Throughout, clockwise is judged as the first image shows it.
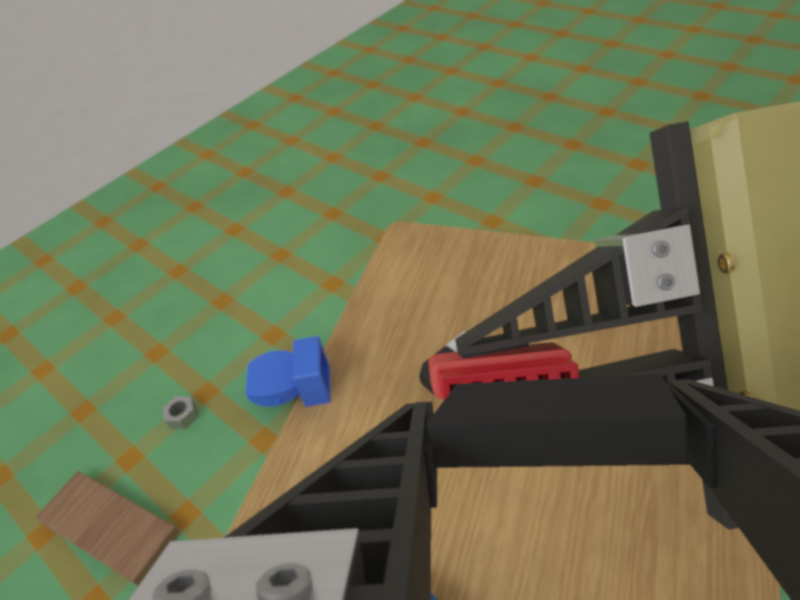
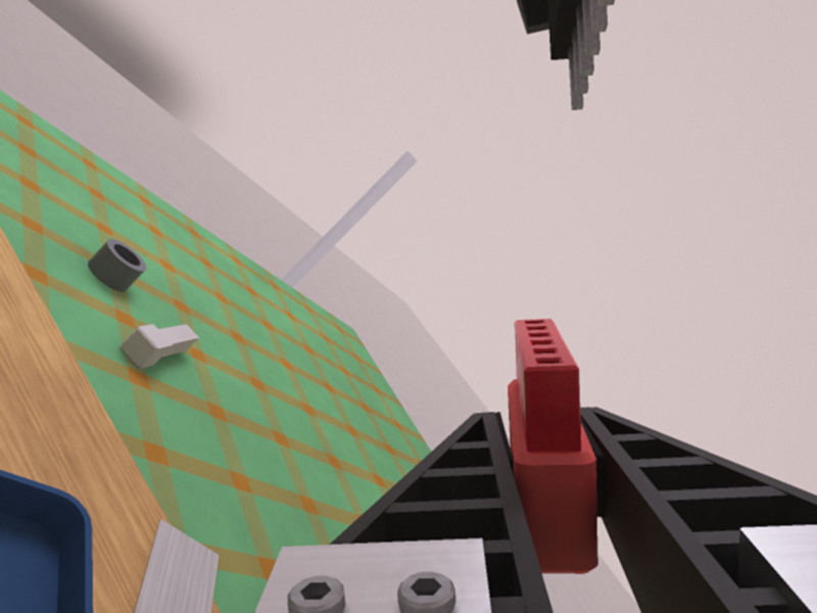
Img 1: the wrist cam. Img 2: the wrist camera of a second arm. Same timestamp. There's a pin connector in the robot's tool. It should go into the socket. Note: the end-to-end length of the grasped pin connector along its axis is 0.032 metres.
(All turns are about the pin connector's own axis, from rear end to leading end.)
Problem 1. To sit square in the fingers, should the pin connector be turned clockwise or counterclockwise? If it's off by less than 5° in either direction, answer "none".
none
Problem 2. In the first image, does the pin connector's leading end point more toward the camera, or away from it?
Away
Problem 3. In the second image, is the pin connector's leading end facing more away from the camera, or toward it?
Toward
